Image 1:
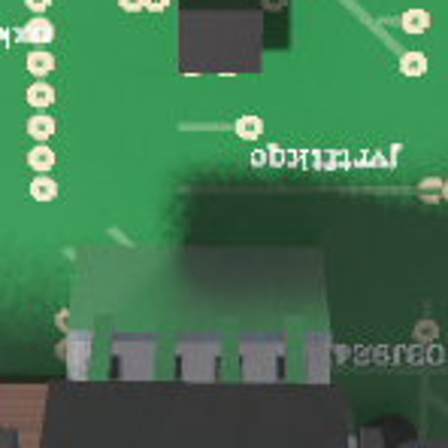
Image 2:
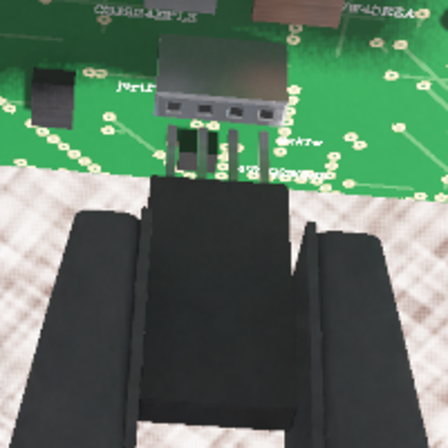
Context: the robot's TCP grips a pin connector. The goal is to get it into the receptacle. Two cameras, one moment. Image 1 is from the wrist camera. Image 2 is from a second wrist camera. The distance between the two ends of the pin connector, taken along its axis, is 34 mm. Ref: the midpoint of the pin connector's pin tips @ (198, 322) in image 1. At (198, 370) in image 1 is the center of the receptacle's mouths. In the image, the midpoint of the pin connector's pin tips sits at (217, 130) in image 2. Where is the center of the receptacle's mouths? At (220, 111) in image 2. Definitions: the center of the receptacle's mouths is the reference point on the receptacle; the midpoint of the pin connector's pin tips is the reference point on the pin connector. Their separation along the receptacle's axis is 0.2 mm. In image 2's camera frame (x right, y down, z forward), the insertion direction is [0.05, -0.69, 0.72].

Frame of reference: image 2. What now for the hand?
Shift the pin connector 3.2 mm toward the camera. Then slide it straight in.
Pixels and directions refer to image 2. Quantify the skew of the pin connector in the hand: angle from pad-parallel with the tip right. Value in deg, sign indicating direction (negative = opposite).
-1
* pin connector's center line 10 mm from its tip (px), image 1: (195, 440)
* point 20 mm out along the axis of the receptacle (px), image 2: (217, 266)
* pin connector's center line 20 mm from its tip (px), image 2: (217, 285)
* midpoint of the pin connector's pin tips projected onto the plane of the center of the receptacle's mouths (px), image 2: (217, 129)
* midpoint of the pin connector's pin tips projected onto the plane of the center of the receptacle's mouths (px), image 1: (198, 320)
